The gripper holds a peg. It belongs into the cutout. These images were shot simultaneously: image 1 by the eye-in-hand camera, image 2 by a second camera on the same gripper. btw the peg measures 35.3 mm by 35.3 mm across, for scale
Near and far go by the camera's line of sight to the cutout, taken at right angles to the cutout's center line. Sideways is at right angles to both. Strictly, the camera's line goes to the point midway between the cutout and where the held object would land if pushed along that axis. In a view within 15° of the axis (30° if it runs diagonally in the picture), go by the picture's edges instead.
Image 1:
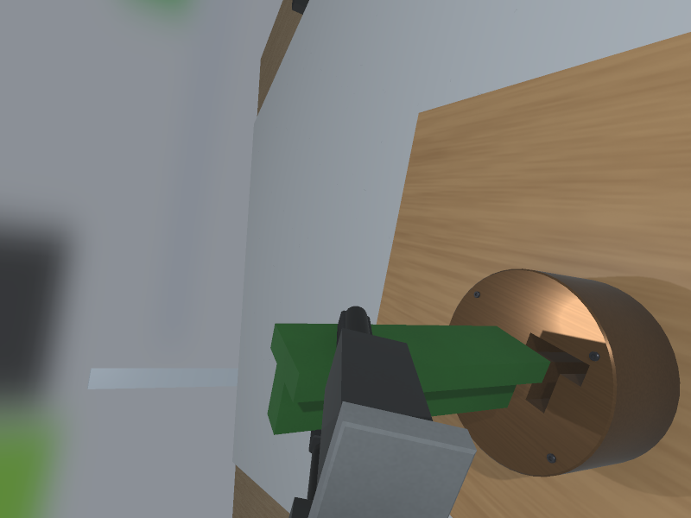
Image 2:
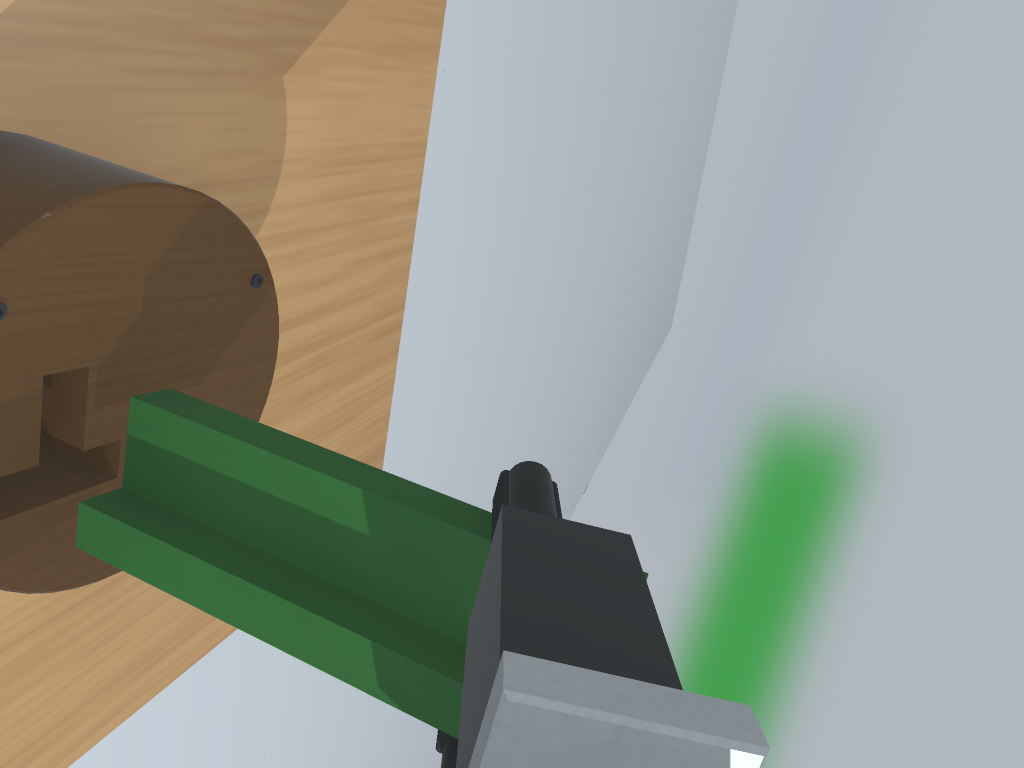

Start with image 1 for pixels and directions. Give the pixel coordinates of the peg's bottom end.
(510, 372)
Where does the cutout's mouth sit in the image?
(545, 377)
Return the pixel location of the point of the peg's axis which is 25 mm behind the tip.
(474, 374)
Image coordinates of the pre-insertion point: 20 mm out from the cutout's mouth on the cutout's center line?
(520, 378)
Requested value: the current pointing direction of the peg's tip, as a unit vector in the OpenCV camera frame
[0.90, 0.08, 0.44]
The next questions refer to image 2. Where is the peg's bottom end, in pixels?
(144, 458)
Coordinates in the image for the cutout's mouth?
(62, 436)
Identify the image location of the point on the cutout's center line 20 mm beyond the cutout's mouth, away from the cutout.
(121, 465)
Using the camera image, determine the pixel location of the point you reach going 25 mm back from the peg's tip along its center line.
(222, 492)
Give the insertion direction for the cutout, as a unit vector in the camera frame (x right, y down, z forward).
[-0.89, -0.33, 0.31]
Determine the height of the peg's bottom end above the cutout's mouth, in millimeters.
20.7
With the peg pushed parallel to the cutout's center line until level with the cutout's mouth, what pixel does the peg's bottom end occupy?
(84, 429)
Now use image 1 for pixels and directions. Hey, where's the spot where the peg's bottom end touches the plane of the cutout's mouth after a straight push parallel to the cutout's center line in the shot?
(536, 371)
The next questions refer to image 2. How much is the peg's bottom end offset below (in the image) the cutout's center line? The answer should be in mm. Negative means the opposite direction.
-3.8
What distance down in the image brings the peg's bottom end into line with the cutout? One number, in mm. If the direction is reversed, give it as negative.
3.8
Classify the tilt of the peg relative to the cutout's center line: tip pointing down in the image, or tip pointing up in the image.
down
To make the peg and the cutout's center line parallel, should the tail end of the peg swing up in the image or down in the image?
down
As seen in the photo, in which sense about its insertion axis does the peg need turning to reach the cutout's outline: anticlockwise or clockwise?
anticlockwise
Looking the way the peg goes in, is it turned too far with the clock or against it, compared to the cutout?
With it
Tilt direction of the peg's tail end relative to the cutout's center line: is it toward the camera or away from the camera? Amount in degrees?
1° toward
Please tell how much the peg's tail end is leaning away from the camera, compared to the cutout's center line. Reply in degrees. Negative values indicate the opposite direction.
-1
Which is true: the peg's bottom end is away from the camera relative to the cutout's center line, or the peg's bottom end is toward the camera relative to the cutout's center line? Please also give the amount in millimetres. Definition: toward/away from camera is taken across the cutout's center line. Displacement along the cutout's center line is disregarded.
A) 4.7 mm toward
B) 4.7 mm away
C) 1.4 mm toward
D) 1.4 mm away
B
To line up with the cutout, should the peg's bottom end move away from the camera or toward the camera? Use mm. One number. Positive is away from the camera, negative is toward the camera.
-4.7
